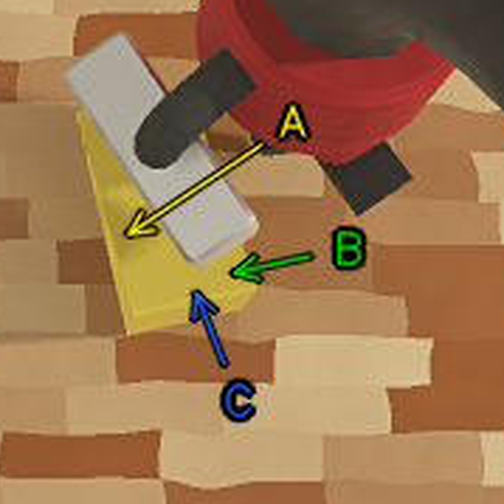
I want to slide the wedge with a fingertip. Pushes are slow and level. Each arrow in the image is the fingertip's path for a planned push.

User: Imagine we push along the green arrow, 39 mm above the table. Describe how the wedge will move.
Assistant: It slides, and turns clockwise by about 10° (seen from above).
